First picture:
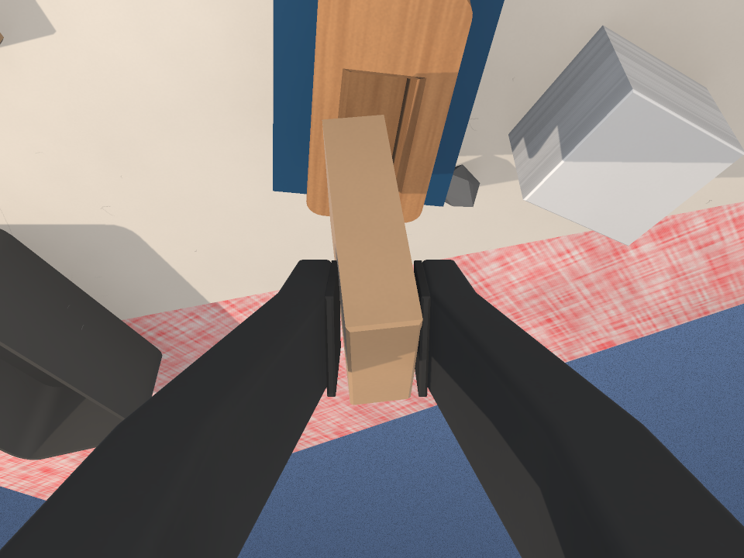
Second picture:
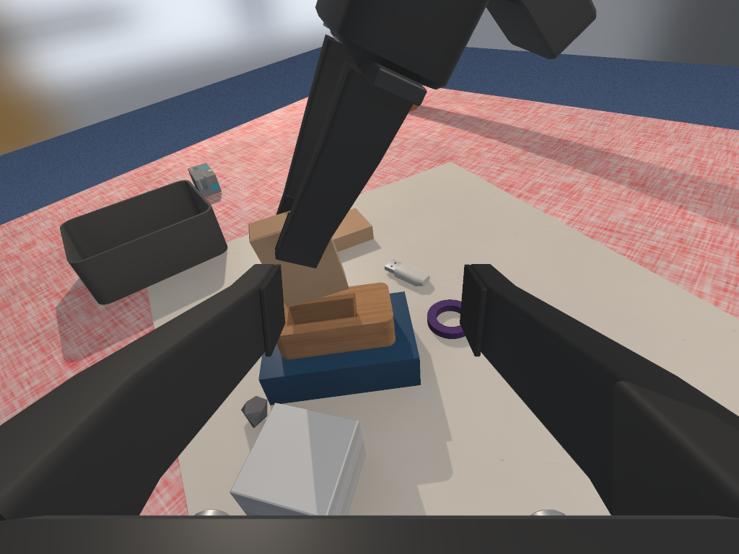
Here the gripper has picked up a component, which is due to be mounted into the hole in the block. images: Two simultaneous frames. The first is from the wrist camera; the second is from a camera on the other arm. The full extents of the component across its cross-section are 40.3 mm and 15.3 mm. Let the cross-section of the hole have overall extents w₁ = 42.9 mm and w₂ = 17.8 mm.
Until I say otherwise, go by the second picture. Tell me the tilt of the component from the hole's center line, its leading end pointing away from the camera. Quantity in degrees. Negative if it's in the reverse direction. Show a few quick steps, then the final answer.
If it were straight, the component would be seen about 49° from end-on
It's seen about 43° from end-on
Its rear end leans 49 - 43 = 6° toward the camera, so its leading end points away from the camera
Answer: 6

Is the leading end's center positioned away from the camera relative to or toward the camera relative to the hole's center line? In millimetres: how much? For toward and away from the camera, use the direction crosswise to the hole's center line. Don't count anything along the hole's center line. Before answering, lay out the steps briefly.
The second picture: leading end at (316, 290), hole at (320, 309)
The first picture: leading end at (354, 171), hole at (373, 145)
Let g be the gap along the axis, d the offset away from the second picture's camera, and s the offset to the right in the second picture
s ≈ 0.8 mm
In the second picture it looks 12.2 mm out along the axis: 0.73 g + 0.68 d = 12.2
In the first picture it looks -5.3 mm across the axis (right is positive): -1.0 d - 0.04 s = -5.3
Solving: g = 11.8 mm, d = 5.3 mm
Answer: Away, 5.3 mm

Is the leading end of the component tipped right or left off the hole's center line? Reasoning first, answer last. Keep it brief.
Leading end at (316, 290)
50 mm back along its center line: (290, 233)
If it were straight, that would be at (300, 224)
The difference has a component of 11.5 px left
At about 1.83 px/mm, that's 11.5 / 1.83 = 6.3 mm
Its rear end leans asin(6.3 / 50) = 7° that way, so its leading end points right
Answer: Right

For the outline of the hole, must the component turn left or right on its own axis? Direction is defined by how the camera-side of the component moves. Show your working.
Across its leading end, its midline runs from (287, 299) to (345, 281)
Matched to the hole, that would run from (287, 296) to (346, 283)
So it's rolled about 7° right
Answer: Left

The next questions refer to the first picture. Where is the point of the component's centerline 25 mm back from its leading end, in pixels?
(364, 244)

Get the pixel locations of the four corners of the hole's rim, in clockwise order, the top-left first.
(349, 76), (417, 83), (392, 202), (336, 197)

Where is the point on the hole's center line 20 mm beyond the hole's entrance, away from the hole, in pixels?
(373, 193)

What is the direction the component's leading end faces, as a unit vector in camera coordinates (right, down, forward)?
[-0.12, -0.84, 0.53]

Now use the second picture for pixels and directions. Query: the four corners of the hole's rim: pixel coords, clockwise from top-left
(287, 304), (352, 295), (353, 314), (286, 323)

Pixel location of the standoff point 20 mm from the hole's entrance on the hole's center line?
(314, 286)

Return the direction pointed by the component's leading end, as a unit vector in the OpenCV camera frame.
[0.19, 0.65, 0.74]

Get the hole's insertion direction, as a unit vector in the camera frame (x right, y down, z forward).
[0.10, 0.76, 0.64]

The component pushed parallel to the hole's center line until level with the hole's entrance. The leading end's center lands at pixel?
(320, 303)

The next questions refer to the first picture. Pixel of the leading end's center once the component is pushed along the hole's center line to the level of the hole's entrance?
(354, 144)

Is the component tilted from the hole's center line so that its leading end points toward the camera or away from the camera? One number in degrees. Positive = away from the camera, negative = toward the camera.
-7

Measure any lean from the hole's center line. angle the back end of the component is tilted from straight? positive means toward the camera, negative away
-7°
